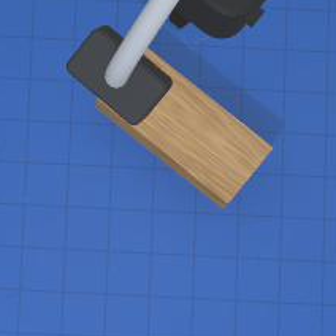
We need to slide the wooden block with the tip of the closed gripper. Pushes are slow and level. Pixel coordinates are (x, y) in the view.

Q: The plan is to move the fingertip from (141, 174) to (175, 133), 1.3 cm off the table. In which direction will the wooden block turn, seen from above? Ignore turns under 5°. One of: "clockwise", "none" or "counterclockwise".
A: none
